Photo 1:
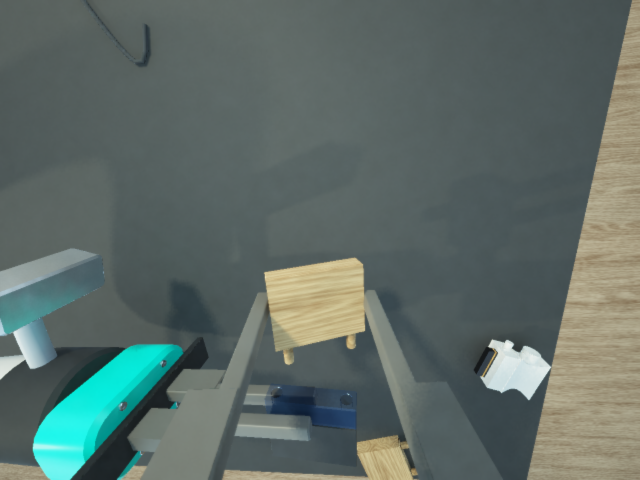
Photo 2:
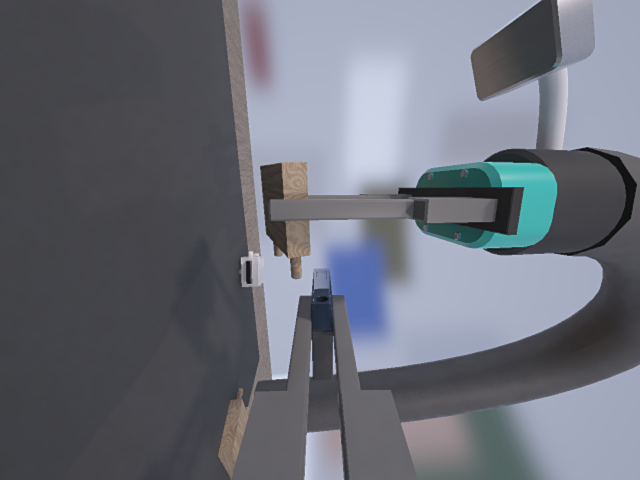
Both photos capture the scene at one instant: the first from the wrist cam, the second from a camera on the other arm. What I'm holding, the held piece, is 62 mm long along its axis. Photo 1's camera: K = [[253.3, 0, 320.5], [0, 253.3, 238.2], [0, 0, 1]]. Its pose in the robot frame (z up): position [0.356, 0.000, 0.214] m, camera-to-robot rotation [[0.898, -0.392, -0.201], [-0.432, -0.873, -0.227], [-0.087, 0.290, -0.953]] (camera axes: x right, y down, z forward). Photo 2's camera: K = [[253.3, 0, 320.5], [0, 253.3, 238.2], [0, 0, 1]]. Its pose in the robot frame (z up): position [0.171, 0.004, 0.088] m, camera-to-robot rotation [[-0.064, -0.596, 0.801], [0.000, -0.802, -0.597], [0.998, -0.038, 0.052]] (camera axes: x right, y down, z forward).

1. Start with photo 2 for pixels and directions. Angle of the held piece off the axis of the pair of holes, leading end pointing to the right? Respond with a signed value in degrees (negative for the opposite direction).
+1

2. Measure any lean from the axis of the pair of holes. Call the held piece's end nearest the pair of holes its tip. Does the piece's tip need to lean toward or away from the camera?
It needs to lean toward the camera.

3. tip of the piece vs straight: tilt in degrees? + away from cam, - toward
+2°

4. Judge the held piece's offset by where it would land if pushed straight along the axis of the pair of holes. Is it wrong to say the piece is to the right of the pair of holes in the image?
Yes

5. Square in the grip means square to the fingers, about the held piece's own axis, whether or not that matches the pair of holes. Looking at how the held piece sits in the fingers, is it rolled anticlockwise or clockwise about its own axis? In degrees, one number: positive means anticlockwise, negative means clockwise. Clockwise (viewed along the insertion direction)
+13

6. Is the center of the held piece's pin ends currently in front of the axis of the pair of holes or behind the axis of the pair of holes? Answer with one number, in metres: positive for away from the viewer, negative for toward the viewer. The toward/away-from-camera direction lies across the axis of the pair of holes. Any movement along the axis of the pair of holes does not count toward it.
+0.0052

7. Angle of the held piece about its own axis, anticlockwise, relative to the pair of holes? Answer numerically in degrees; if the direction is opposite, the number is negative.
+23

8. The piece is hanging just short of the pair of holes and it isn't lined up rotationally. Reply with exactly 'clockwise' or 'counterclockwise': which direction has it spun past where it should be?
counterclockwise
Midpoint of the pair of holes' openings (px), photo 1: (310, 395)
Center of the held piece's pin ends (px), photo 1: (321, 353)
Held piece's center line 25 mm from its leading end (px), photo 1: (318, 321)
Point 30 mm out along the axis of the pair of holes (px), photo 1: (308, 355)
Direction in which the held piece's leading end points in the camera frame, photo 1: [0.07, 0.96, 0.28]
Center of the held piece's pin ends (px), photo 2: (286, 265)
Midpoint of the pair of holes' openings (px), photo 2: (321, 283)
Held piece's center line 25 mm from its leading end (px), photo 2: (283, 227)
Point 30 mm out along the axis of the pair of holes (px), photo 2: (321, 237)
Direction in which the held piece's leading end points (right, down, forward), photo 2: [0.03, 0.96, 0.26]
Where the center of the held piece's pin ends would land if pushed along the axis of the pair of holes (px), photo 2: (287, 281)
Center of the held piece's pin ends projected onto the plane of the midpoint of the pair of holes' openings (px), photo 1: (322, 367)

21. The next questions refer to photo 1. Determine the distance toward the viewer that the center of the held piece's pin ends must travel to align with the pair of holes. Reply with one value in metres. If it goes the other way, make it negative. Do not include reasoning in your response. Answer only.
+0.0211

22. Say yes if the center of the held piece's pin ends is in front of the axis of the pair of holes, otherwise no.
No
